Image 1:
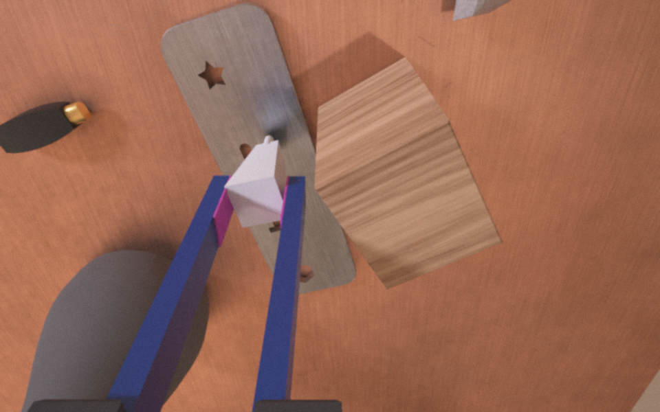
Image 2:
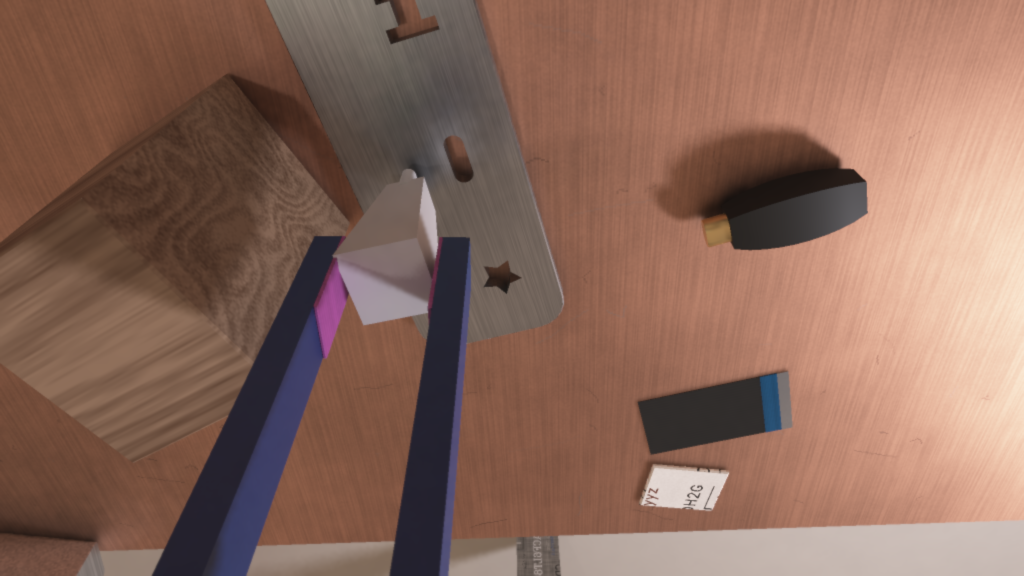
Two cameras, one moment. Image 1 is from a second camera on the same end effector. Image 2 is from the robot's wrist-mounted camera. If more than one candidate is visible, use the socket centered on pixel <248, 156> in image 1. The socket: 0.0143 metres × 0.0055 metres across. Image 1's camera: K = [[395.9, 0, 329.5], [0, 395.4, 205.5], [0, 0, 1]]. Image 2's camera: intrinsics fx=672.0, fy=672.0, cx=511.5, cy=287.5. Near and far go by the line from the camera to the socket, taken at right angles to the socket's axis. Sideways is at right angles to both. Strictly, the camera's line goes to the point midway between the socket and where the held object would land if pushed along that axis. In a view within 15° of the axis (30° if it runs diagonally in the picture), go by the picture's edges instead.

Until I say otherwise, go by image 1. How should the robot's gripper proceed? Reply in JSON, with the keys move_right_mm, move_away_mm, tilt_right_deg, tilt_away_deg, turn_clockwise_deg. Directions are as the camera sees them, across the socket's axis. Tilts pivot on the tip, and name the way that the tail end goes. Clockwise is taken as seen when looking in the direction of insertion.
{"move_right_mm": -9.2, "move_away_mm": 10.8, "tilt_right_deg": 0, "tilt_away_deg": 0, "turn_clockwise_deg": -3}
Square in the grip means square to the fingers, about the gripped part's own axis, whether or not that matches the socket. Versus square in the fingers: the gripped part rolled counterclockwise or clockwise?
counterclockwise
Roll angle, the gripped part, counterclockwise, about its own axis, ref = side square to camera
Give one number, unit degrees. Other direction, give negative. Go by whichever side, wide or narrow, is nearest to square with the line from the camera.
31
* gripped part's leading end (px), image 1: x=272, y=147
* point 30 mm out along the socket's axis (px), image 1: x=237, y=188
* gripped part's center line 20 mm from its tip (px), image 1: x=266, y=167
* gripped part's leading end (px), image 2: x=414, y=188
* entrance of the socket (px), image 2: x=458, y=159
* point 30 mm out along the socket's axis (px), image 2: x=451, y=209
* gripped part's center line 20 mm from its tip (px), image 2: x=404, y=222
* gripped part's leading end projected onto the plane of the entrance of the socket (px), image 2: x=415, y=182
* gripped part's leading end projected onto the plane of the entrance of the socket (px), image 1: x=273, y=143
